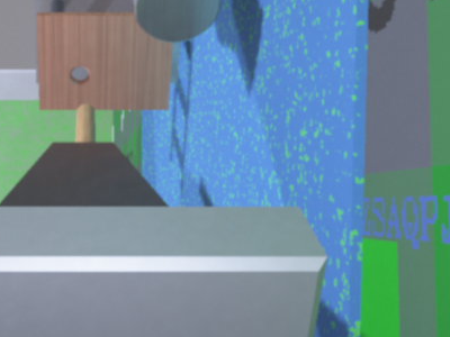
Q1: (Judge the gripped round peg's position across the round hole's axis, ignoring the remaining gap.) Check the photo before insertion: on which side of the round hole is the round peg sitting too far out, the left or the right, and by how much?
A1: The right, 1.5 mm

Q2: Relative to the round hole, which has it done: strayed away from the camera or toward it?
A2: toward

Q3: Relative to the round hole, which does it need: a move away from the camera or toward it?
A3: away

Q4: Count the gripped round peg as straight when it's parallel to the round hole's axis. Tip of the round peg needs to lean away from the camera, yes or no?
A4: No

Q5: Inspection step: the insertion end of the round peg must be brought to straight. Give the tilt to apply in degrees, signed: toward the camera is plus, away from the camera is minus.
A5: 5.2°

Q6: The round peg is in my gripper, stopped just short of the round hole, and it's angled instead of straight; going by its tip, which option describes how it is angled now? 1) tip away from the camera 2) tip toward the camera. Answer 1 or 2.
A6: 1
